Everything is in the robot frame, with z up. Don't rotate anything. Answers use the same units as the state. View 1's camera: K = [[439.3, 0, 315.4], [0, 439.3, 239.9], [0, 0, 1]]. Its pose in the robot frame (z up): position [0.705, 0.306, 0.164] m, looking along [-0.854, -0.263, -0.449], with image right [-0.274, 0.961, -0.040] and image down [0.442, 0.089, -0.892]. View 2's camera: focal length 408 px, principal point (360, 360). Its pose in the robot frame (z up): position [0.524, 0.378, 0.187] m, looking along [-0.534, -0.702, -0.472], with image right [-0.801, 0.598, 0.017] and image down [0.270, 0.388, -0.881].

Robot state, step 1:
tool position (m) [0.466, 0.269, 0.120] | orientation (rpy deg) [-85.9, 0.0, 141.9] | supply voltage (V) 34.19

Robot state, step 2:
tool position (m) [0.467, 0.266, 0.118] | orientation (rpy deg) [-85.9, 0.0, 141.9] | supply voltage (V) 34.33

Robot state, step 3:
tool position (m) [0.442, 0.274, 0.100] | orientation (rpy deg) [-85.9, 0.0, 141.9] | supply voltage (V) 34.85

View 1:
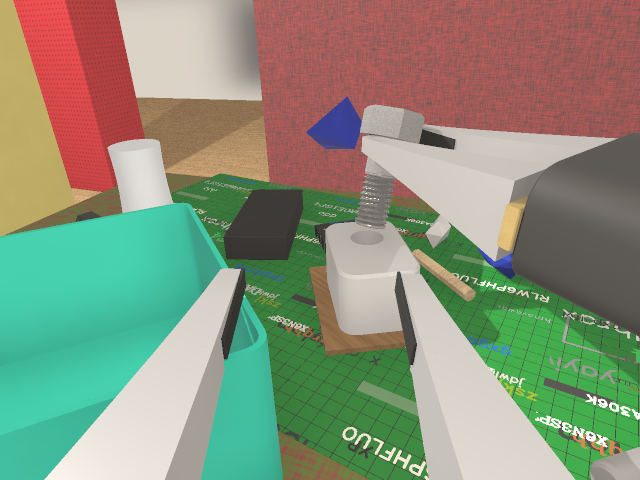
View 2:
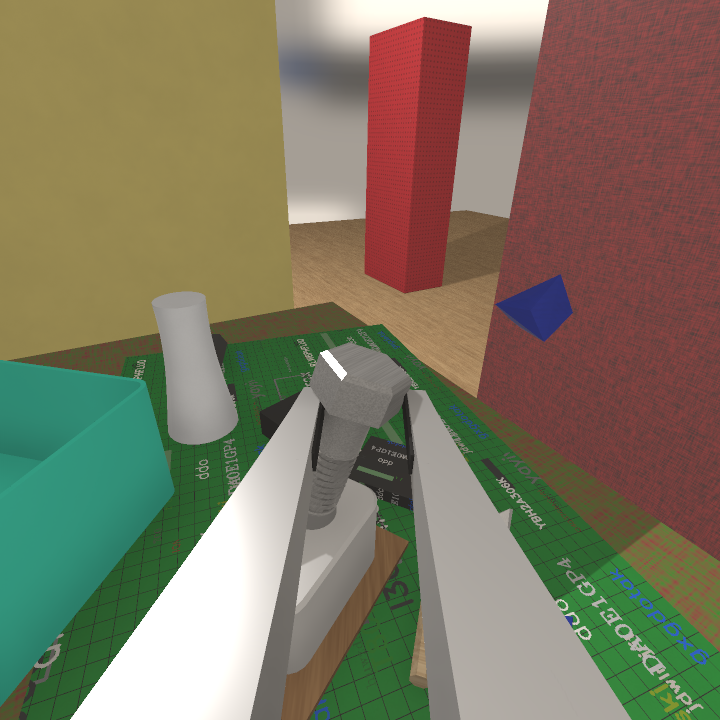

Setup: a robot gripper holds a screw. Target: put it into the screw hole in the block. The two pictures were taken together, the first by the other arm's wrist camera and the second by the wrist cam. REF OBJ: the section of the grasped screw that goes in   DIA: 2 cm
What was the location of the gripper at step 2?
[0.467, 0.266, 0.118]
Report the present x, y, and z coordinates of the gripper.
[0.442, 0.274, 0.100]
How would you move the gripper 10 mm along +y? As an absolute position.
[0.442, 0.284, 0.100]
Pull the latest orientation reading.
[-85.9, 0.0, 141.9]
